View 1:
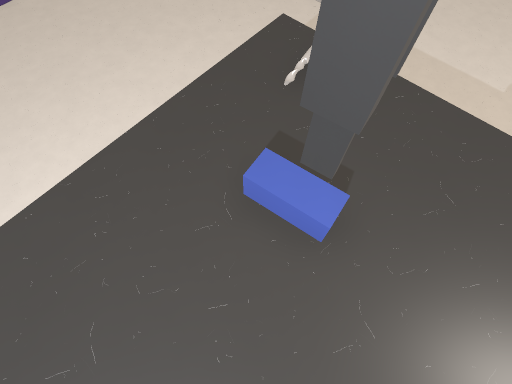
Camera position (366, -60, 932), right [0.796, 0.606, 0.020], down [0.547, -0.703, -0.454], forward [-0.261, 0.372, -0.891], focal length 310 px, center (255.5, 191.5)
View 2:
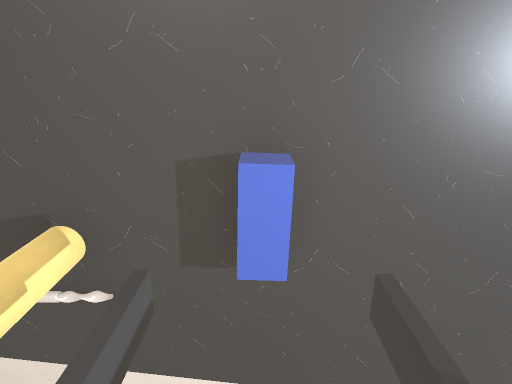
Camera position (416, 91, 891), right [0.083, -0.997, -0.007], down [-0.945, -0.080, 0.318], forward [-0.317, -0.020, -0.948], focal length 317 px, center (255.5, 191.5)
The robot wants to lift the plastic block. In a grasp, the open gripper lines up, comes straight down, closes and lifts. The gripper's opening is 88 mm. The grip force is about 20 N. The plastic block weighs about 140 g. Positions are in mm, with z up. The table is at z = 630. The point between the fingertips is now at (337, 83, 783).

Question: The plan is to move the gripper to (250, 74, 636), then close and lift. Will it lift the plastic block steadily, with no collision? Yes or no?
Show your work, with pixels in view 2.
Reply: Open fingertips: (213, 274) and (308, 275)
Their height above the table: 6 mm
Way in: clear.
Between the pads: nothing. They close 7 mm to the side of it.
Answer: No

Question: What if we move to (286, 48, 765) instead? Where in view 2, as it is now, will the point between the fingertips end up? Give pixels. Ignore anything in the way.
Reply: (322, 362)

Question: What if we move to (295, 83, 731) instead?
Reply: (254, 298)

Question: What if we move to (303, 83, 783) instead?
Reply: (254, 361)

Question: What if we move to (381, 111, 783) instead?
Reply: (195, 185)

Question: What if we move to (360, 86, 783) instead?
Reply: (260, 243)

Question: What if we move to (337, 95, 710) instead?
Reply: (242, 218)

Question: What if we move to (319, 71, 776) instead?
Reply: (286, 321)

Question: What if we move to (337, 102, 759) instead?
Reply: (222, 259)
